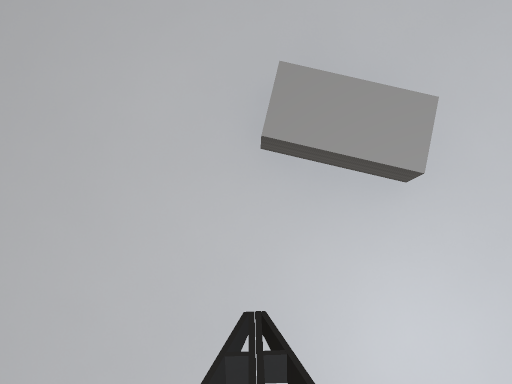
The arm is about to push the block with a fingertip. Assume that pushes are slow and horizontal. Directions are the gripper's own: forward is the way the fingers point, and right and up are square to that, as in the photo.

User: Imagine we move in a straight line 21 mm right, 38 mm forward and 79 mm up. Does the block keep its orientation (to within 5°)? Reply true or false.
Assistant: false
